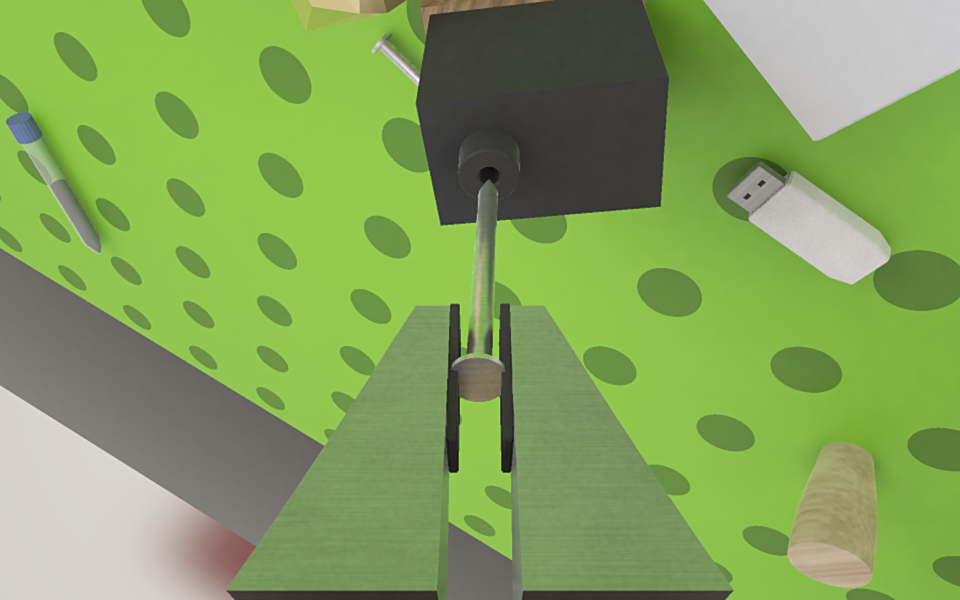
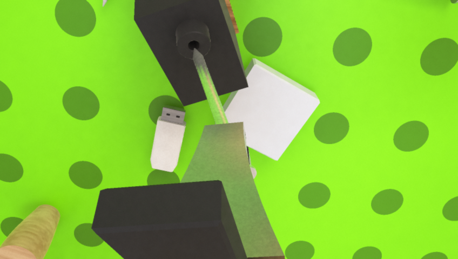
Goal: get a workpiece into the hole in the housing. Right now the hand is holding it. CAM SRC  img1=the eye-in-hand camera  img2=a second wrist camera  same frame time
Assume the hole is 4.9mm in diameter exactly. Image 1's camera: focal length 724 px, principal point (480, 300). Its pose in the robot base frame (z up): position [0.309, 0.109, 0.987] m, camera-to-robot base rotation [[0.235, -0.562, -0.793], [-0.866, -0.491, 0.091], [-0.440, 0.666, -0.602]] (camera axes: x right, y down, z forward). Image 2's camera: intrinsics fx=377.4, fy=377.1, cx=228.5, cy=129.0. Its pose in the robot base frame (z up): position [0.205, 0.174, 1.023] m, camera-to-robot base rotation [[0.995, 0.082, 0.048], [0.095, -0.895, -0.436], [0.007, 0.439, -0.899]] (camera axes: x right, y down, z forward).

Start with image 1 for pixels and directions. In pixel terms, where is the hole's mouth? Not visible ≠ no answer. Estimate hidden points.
(489, 176)

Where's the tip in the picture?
(489, 180)

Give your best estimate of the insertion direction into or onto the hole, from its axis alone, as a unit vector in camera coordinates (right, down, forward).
[0.02, -0.70, 0.71]

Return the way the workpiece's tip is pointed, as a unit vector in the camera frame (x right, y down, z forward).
[0.04, -0.59, 0.81]

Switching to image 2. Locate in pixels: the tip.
(194, 48)

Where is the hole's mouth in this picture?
(194, 46)

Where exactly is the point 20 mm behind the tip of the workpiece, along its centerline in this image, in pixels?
(206, 79)

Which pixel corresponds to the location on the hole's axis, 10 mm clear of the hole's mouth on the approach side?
(195, 62)

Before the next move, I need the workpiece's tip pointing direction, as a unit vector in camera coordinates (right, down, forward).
[-0.27, -0.71, 0.64]

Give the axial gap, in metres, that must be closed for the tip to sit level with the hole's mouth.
0.0017 m

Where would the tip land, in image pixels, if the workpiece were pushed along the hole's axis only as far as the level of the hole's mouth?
(194, 46)

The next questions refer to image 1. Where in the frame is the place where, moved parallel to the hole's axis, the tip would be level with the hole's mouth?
(489, 176)

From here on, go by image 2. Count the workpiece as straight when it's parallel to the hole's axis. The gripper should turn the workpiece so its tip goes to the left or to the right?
So the tip goes to the right.

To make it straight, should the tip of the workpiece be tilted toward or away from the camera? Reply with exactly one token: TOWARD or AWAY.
TOWARD
